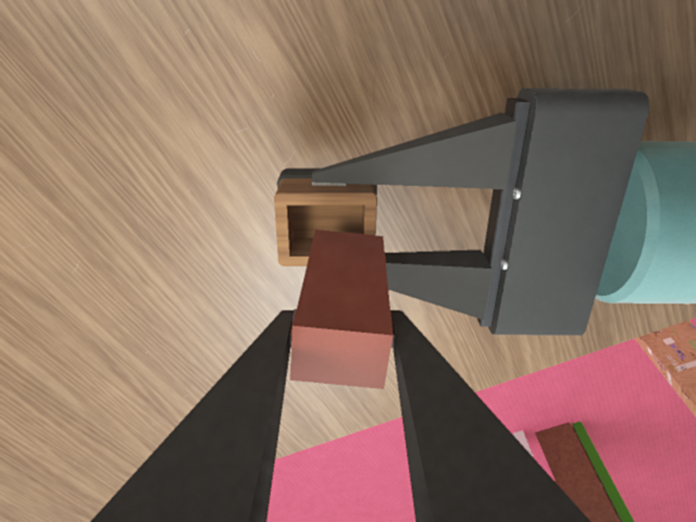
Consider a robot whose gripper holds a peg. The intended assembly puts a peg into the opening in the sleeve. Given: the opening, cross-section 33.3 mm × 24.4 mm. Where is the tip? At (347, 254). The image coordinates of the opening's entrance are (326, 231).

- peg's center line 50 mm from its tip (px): (342, 317)
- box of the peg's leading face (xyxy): [312, 229, 383, 277]
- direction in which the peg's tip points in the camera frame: [0.04, -0.45, 0.89]
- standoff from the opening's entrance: 4 mm
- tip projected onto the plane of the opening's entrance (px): (346, 249)
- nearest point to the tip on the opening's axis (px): (325, 235)
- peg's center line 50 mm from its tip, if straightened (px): (348, 318)
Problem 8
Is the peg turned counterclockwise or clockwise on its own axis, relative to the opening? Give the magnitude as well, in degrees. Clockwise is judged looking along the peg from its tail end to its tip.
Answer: clockwise, 5°
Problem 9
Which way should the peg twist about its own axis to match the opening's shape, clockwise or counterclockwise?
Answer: counterclockwise
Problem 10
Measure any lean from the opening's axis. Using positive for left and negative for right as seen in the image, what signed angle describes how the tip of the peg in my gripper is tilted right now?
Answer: -2°
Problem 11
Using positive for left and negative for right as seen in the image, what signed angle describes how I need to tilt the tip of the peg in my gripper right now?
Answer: 2°
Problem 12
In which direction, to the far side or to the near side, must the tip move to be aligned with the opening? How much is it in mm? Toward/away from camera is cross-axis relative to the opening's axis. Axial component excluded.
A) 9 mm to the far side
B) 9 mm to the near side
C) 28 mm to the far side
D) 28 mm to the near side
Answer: B
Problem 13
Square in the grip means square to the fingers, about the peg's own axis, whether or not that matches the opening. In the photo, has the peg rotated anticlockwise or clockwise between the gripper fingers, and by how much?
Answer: It has rotated 5° clockwise between the fingers.
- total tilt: 2°
